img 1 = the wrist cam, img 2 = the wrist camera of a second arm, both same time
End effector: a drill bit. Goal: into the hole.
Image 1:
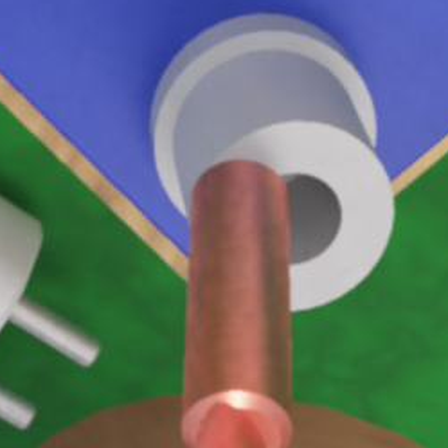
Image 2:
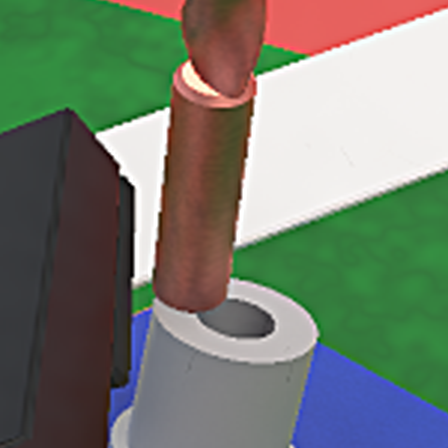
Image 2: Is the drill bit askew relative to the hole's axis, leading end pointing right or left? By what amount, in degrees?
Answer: right, 3°
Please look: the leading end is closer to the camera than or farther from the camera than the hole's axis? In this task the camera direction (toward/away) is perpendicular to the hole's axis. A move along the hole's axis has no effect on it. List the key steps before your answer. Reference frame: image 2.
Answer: Image 2: leading end at x=189, y=291, hole at x=235, y=318
Image 1: leading end at x=240, y=193, hole at x=292, y=219
Let g be the gap along the axis, d the offset away from image 2's camera, and s the offset to the right in image 2
s ≈ -6.5 mm
In image 2 it looks 2.0 mm out along the axis: 0.88 g + 0.48 d + 0.01 s = 2.0
In image 1 it looks -4.3 mm out along the axis: 0.46 g - 0.73 d + 0.51 s = -4.3
Solving: g = 1.2 mm, d = 2.1 mm
So: farther
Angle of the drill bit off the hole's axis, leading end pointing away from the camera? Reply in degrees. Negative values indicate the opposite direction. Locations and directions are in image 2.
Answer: 15
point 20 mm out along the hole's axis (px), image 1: x=325, y=313
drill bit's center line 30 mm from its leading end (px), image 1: x=237, y=405
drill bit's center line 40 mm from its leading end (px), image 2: x=221, y=32
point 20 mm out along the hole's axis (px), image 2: x=268, y=176
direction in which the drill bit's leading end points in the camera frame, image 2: [-0.09, 0.74, 0.67]
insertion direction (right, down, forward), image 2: [-0.18, 0.87, 0.46]
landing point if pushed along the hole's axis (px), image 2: x=187, y=299
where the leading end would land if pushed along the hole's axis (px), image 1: x=238, y=188
